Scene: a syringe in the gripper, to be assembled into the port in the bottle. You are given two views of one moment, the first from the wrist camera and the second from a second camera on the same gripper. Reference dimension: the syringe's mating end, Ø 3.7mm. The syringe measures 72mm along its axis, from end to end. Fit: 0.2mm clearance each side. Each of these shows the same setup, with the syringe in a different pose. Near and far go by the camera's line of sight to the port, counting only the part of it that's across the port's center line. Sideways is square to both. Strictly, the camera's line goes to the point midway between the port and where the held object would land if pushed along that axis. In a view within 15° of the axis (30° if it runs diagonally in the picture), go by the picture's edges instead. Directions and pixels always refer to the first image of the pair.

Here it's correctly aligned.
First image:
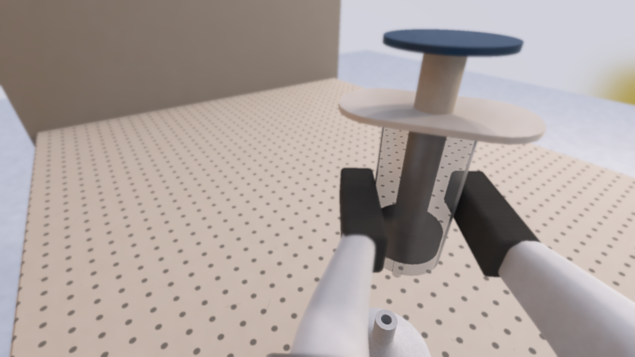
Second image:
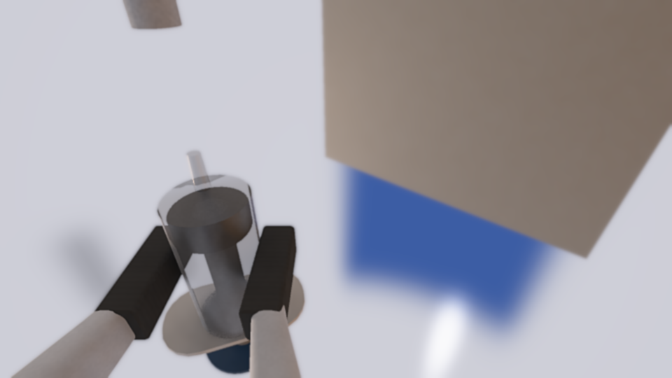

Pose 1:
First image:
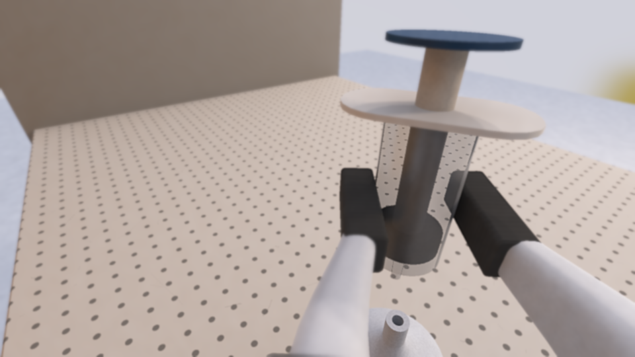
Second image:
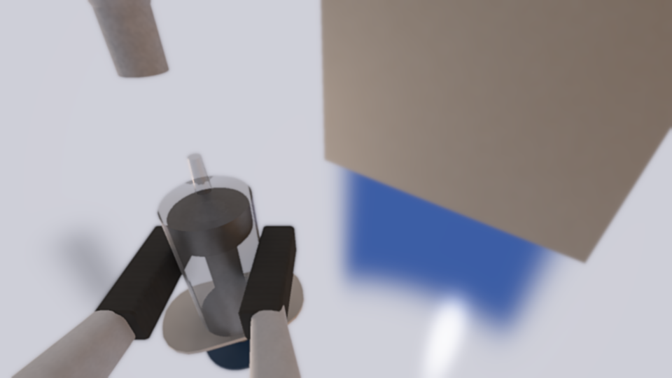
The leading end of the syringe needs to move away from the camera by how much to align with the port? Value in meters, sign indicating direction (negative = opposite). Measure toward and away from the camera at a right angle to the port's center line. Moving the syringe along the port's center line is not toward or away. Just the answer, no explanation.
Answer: -0.0022

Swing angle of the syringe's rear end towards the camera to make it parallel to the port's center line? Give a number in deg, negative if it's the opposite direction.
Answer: 2
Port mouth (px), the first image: (397, 320)
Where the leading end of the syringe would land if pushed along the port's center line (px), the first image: (387, 311)

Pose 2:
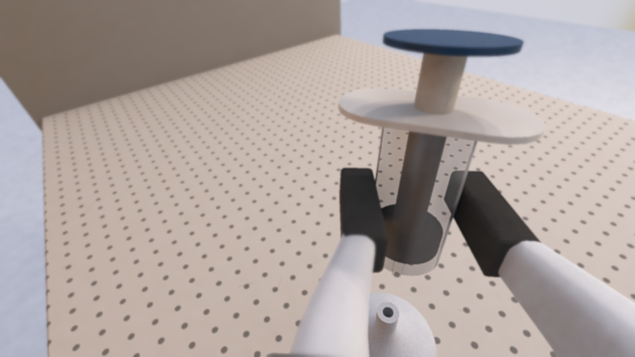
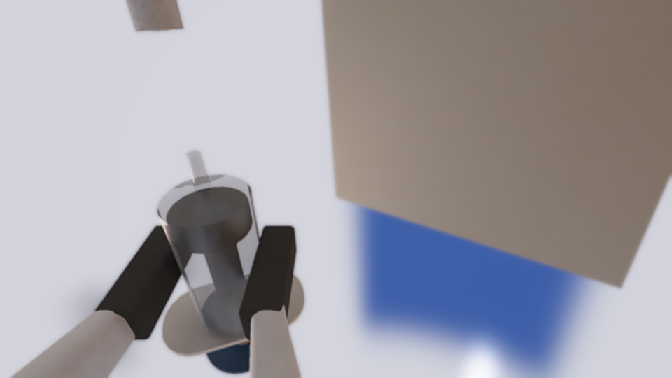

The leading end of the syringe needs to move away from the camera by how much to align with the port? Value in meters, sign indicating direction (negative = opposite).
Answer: -0.0012

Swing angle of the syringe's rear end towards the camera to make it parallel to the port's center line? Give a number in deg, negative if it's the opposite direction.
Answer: 9
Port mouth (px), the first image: (388, 312)
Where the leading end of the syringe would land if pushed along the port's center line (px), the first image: (389, 309)
